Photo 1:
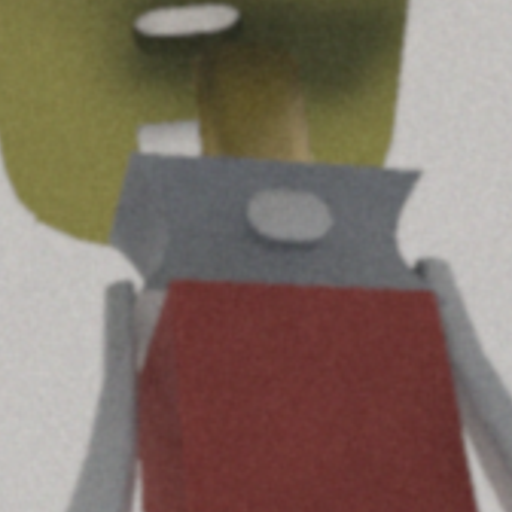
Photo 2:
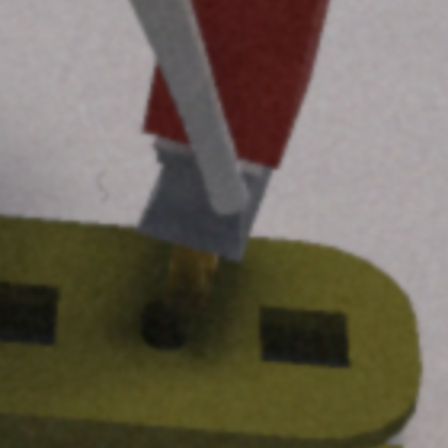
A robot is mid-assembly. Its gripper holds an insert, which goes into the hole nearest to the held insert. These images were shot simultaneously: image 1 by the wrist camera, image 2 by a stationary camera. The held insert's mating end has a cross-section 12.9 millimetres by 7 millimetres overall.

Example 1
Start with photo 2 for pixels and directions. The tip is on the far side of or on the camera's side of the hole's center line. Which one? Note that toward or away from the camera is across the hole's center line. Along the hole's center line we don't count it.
Far side

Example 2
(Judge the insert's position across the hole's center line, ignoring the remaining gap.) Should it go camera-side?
Yes.

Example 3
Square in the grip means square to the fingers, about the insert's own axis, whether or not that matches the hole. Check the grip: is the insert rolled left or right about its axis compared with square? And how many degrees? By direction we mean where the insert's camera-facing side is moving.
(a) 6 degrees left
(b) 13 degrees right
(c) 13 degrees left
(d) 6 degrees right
c

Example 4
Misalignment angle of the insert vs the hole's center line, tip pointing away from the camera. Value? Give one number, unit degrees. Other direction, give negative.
+1

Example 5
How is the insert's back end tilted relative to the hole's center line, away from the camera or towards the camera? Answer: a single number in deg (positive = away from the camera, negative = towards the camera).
-1

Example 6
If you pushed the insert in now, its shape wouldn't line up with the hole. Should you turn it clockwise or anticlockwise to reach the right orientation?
Turn it anticlockwise.

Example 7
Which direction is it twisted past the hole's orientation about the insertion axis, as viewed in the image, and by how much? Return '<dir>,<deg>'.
clockwise,13
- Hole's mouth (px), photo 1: [188, 32]
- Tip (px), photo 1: [244, 63]
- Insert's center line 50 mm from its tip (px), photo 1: [290, 442]
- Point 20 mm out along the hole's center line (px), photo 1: [203, 157]
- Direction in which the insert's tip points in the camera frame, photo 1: [-0.06, -0.82, 0.57]
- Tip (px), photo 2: [187, 290]
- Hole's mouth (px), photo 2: [164, 325]
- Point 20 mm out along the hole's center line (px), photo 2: [176, 228]
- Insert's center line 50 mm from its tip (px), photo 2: [241, 45]
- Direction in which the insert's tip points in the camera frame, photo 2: [-0.14, 0.80, 0.58]
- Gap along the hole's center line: 3 mm
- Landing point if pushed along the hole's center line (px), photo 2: [185, 302]
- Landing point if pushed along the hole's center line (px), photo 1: [242, 48]
